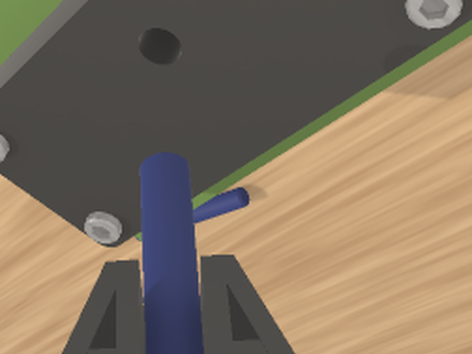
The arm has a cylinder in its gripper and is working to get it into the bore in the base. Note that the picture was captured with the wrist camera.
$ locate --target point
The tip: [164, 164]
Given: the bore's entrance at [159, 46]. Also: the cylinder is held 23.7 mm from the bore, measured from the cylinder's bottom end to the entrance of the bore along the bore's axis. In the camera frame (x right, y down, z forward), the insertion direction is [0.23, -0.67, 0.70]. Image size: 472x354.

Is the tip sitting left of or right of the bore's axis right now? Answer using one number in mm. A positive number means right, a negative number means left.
+6
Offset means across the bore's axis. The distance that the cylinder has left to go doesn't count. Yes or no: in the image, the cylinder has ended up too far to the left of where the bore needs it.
No
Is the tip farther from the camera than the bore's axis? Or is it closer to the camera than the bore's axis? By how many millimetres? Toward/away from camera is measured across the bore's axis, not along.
closer, 2 mm
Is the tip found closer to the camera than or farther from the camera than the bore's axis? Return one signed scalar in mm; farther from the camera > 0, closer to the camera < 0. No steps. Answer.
-2
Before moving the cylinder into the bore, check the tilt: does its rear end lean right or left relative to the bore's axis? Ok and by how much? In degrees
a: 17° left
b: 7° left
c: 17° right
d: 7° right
c
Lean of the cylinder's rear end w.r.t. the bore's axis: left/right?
right
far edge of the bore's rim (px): [154, 63]
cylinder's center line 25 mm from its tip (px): [174, 345]
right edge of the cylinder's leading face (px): [182, 167]
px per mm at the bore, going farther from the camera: 5.3
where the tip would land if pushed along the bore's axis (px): [202, 52]
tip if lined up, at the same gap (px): [115, 157]
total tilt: 17°
